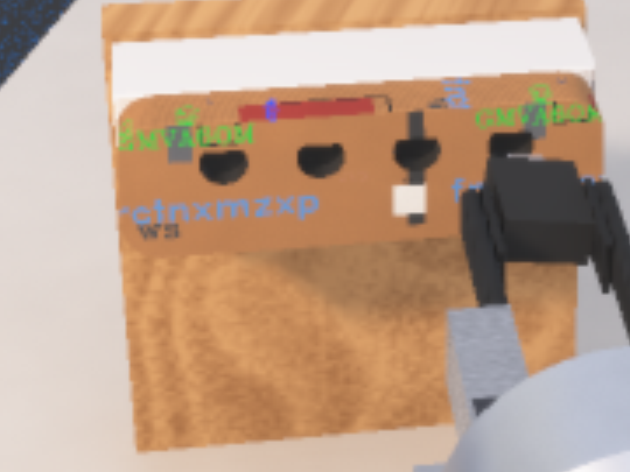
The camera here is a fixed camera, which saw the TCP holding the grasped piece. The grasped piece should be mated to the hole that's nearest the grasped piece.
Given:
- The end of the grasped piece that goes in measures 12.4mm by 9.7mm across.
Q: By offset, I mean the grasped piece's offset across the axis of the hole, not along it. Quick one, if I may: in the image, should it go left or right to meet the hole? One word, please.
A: left
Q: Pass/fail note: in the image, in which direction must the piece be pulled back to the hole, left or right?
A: Left
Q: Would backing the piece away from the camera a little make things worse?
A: No
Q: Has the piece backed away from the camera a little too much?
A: No
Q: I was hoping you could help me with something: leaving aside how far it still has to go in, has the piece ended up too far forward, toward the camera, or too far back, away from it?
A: forward
